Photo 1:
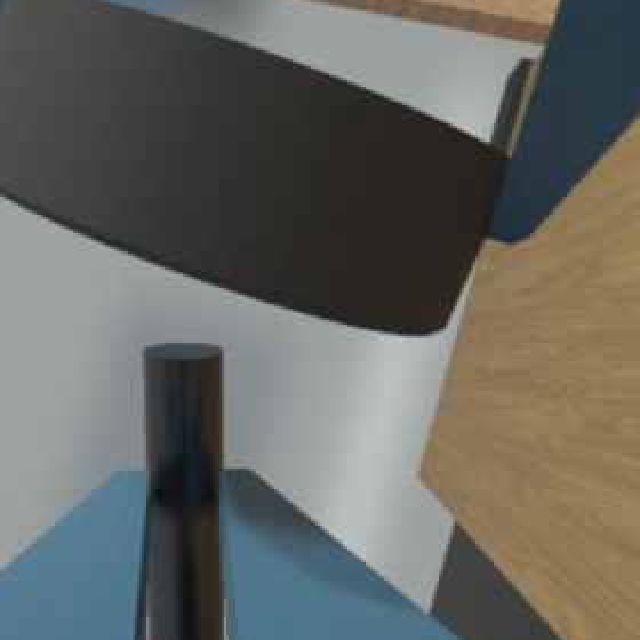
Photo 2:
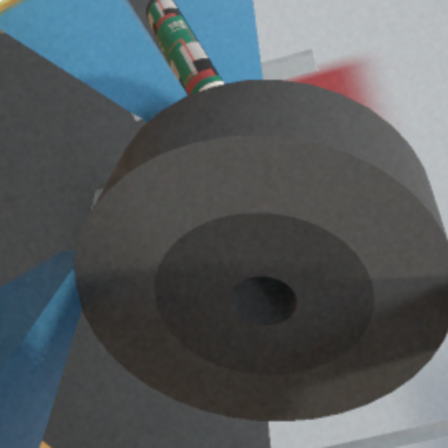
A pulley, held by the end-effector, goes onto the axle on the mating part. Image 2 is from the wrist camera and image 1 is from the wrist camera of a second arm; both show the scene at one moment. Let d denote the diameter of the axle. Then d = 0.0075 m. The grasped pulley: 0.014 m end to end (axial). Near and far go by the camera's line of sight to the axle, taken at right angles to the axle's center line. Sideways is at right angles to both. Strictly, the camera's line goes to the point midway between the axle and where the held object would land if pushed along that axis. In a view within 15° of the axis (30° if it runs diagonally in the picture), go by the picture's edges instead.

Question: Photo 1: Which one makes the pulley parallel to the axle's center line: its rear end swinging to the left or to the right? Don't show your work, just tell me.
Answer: Left
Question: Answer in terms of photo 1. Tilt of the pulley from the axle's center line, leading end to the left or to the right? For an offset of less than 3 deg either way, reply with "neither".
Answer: Left
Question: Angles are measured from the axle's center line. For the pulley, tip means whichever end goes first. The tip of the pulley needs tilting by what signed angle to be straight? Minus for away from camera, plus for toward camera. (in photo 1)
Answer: +3°
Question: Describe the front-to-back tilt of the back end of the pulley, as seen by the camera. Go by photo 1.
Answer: Leaning toward the camera
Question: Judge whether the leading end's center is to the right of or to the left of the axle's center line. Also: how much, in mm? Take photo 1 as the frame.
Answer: 1.9 mm right
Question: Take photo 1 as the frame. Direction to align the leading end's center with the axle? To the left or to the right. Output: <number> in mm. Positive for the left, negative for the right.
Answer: 1.9
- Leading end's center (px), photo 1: (203, 242)
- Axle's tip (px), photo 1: (183, 350)
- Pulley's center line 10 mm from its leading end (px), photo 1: (242, 134)
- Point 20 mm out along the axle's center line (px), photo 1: (180, 127)
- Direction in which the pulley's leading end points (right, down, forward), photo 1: [-0.33, 0.92, 0.23]
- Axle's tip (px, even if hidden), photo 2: (264, 185)
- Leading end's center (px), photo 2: (270, 224)
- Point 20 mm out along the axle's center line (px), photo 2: (307, 259)
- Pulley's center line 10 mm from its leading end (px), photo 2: (265, 274)
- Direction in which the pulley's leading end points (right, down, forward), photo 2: [0.06, -0.49, 0.87]
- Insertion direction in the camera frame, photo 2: [-0.27, -0.38, 0.88]
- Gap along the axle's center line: 9.9 mm
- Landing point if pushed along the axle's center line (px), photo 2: (253, 191)
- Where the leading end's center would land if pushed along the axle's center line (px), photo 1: (204, 350)
